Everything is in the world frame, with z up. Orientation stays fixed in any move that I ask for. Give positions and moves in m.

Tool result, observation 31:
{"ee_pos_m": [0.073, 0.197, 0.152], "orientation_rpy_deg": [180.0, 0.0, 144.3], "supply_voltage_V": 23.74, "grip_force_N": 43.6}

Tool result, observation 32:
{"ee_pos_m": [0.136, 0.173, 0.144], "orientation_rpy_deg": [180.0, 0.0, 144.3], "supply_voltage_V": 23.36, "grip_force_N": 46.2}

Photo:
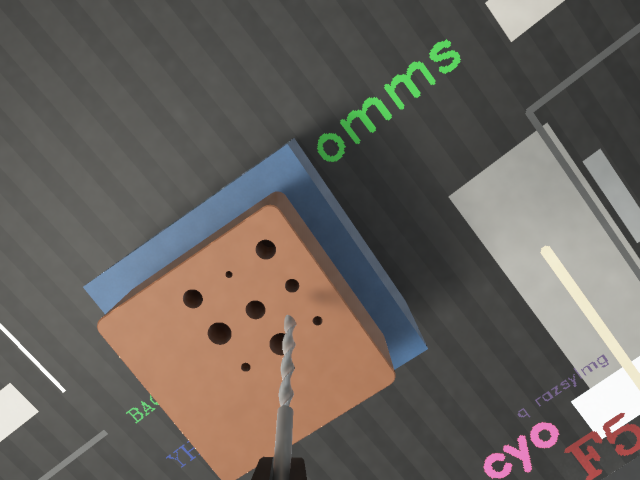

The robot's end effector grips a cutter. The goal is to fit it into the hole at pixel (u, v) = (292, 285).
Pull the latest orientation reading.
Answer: [180.0, 0.0, 144.3]
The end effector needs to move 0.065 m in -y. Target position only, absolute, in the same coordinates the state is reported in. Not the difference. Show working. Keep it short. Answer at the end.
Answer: Now at [0.136, 0.173, 0.144]
Move by [0.000, -0.065, 0.000]
x: 0.136 + 0.000 = 0.136
y: 0.173 - 0.065 = 0.108
z: 0.144 + 0.000 = 0.144
=> [0.136, 0.108, 0.144]
